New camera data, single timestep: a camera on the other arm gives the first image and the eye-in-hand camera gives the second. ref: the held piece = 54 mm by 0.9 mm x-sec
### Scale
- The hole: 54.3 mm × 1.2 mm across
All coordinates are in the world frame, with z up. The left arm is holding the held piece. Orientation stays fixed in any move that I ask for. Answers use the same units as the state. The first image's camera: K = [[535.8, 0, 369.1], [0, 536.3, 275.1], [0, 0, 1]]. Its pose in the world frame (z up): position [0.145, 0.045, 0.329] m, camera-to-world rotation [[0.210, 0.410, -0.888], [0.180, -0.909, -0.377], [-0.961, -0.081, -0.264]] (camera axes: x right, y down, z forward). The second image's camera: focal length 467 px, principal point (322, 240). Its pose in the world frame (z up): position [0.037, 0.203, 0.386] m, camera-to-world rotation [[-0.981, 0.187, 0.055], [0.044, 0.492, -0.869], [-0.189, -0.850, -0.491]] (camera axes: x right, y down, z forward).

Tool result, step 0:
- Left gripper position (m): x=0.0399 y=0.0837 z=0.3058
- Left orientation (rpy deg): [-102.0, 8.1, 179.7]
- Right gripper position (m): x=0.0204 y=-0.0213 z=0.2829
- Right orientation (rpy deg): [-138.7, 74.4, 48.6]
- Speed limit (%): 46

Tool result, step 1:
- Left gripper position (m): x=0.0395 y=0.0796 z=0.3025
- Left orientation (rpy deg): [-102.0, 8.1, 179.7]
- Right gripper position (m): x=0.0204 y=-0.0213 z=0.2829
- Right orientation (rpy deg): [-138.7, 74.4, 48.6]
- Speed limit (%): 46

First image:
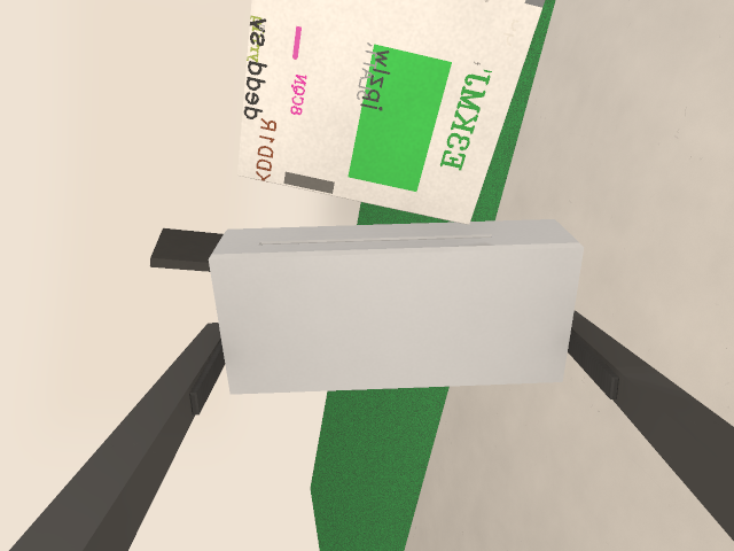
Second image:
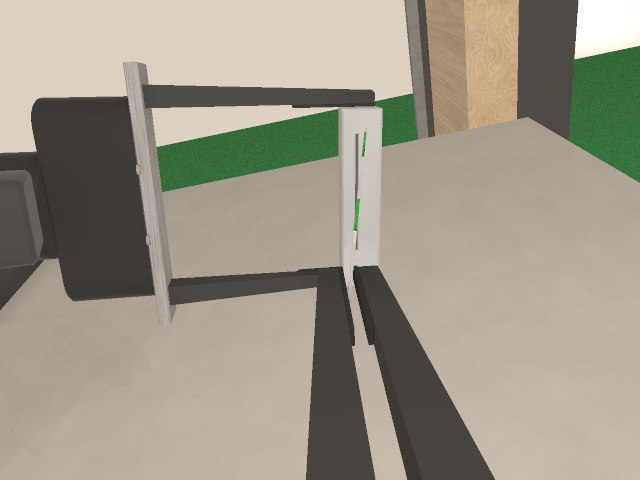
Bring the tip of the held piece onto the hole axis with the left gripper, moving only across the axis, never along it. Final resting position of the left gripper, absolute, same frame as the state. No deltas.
x=0.0412 y=0.0806 z=0.2979
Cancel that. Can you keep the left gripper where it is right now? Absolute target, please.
x=0.0395 y=0.0796 z=0.3025
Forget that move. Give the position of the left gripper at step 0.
x=0.0399 y=0.0837 z=0.3058
